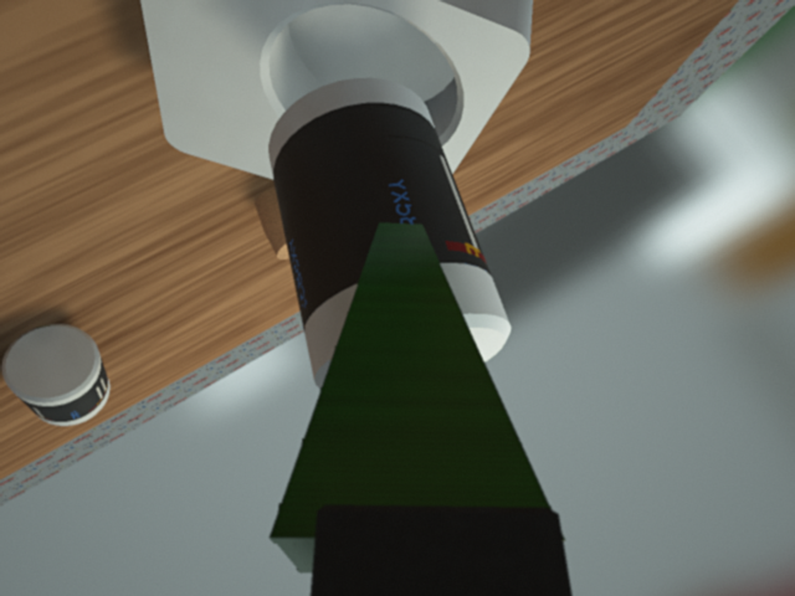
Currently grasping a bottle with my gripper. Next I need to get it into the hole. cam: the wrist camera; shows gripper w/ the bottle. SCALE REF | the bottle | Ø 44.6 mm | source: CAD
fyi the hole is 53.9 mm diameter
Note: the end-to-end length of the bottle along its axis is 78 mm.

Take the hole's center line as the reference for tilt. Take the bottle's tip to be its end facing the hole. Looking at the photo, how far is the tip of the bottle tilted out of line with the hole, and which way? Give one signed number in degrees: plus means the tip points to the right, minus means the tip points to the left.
-23°

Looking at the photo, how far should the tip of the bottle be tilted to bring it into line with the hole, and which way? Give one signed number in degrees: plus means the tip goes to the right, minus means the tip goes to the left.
23°

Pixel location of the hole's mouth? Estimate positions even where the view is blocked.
(361, 98)

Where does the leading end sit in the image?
(350, 140)

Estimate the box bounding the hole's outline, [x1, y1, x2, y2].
[267, 10, 456, 161]

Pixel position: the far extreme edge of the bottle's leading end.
(341, 187)

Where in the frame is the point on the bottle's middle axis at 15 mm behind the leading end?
(363, 183)

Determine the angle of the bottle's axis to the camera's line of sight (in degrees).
49 deg

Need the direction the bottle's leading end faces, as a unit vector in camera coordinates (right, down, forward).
[-0.26, -0.88, 0.40]

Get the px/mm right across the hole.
3.6

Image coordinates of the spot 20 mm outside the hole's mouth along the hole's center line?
(348, 153)

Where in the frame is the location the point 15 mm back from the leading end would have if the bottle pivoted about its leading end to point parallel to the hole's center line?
(339, 184)

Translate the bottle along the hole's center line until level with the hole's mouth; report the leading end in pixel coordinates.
(360, 98)

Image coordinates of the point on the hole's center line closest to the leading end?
(351, 140)

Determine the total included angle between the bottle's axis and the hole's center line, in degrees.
23 deg
